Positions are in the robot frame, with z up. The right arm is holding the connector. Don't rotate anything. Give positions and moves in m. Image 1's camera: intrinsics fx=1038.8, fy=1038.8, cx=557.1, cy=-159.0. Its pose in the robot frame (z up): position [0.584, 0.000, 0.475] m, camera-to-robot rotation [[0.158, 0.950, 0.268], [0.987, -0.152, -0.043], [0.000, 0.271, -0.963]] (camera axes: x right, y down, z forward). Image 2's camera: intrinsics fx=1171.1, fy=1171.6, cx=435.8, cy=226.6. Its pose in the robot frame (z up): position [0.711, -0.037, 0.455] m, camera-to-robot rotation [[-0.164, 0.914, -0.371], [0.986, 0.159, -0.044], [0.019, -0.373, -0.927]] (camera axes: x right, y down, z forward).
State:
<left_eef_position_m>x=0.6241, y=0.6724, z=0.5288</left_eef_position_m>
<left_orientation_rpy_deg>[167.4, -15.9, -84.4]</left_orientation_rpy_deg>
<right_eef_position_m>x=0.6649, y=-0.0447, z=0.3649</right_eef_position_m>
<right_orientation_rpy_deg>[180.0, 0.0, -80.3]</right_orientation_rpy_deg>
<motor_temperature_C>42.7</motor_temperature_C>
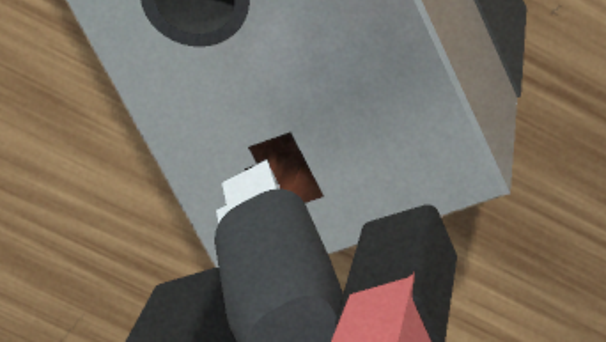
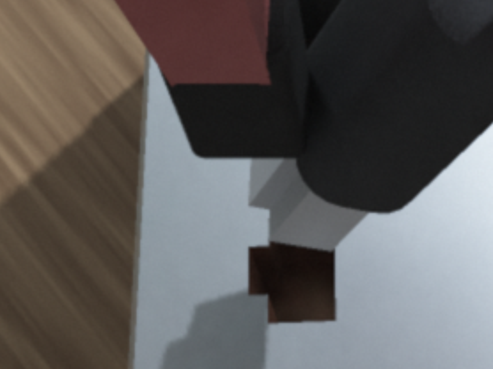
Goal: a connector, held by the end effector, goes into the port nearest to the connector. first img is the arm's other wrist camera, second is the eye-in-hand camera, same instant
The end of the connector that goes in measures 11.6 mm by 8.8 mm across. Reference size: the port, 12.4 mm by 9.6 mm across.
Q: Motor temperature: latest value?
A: 42.7 C
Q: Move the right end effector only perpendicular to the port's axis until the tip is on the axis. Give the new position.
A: x=0.6683, y=-0.0451, z=0.3649
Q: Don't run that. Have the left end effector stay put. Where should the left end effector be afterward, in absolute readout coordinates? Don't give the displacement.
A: x=0.6241, y=0.6724, z=0.5288
